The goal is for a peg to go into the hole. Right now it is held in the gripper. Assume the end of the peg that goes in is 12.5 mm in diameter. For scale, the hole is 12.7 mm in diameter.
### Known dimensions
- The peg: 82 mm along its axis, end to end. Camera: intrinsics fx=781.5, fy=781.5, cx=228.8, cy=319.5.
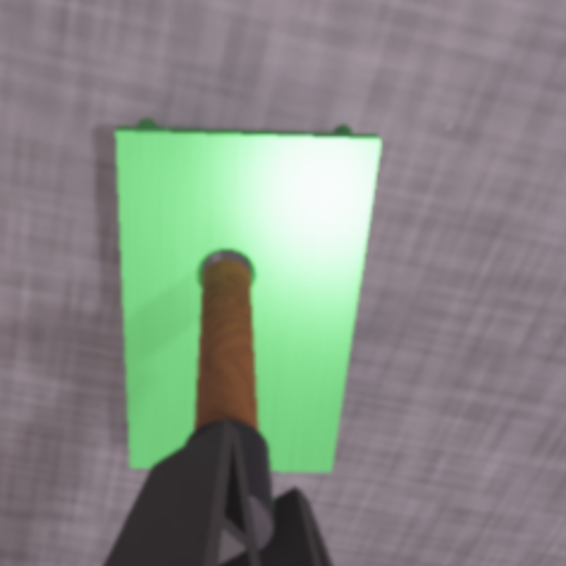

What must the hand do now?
It's lined up and straight, so push it straight in.
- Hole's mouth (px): [226, 274]
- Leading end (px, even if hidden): [226, 280]
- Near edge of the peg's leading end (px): [226, 260]
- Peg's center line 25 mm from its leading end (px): [226, 335]
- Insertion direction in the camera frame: [-0.01, -0.54, 0.84]
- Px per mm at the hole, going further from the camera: 3.4
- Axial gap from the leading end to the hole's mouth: 2.8 mm
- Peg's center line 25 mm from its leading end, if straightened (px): [227, 335]
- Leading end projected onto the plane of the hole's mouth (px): [226, 274]
